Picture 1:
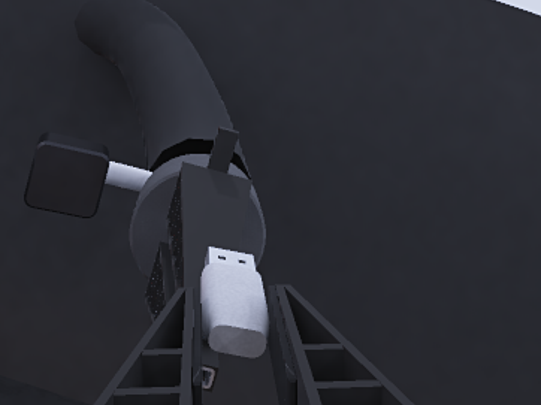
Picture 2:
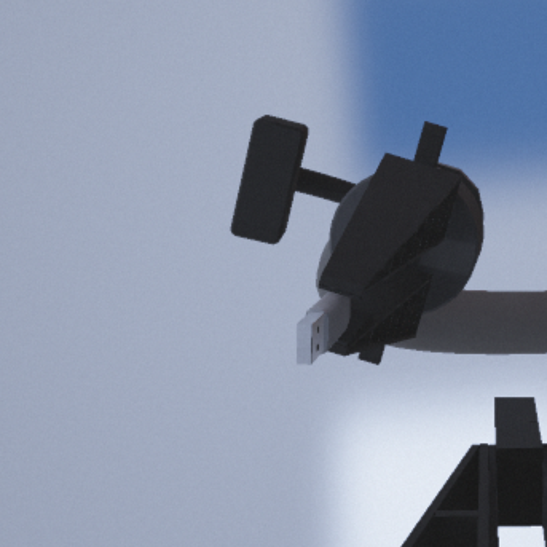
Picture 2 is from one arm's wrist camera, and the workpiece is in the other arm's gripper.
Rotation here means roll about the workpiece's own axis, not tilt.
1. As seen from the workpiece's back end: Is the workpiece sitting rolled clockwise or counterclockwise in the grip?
clockwise
